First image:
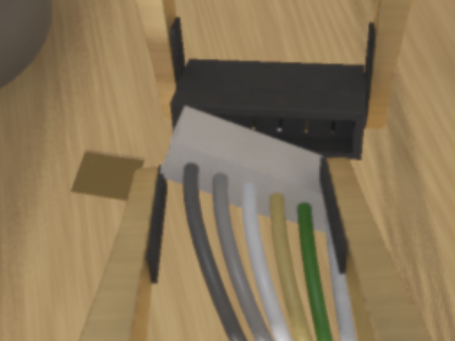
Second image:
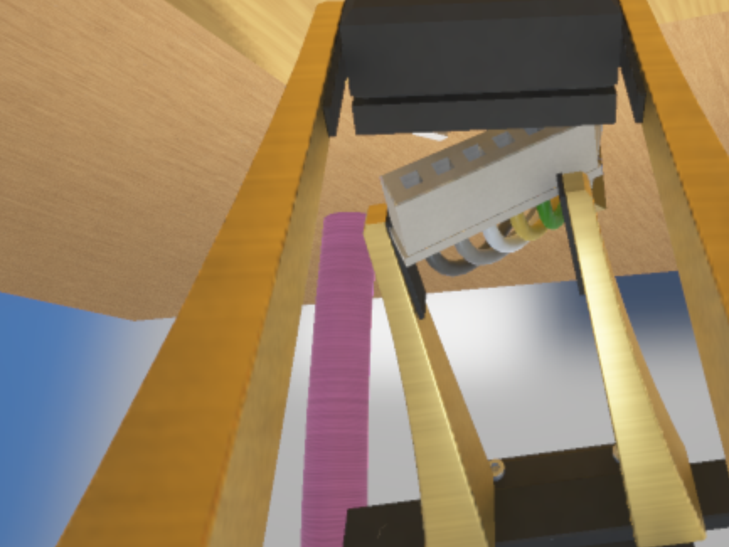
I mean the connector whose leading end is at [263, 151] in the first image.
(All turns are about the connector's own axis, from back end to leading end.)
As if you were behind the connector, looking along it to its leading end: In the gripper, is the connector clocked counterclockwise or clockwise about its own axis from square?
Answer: Clockwise
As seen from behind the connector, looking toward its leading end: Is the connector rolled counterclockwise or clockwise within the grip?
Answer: Clockwise
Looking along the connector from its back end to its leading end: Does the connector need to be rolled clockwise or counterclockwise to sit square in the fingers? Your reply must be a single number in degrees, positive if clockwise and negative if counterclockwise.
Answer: -25
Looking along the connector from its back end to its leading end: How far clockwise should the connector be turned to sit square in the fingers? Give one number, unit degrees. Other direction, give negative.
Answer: -25
